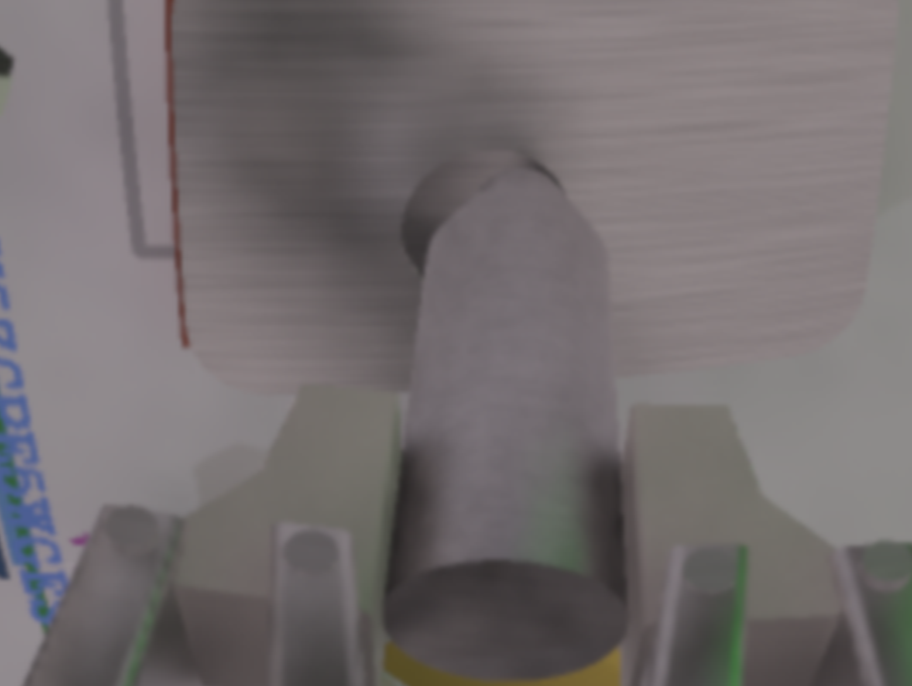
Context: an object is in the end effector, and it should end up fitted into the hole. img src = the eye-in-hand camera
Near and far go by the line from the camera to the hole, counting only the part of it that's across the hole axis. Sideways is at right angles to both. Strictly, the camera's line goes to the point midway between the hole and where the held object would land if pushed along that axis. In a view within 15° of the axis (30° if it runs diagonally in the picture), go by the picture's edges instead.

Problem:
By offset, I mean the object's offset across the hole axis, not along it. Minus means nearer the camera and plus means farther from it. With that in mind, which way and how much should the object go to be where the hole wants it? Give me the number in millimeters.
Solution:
+4 mm

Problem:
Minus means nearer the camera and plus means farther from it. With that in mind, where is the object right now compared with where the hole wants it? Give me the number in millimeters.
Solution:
-4 mm

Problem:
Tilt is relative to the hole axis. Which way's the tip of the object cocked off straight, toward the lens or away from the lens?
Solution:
Toward

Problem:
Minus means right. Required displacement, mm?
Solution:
5 mm

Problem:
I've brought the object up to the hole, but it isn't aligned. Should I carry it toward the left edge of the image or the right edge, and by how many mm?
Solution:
The left edge, 5 mm

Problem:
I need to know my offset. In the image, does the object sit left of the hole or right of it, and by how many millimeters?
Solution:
Right of it, 5 mm

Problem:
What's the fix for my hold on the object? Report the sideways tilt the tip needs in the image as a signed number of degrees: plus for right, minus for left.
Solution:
-16°

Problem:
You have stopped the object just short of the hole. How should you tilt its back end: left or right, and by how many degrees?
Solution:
Right, 16°
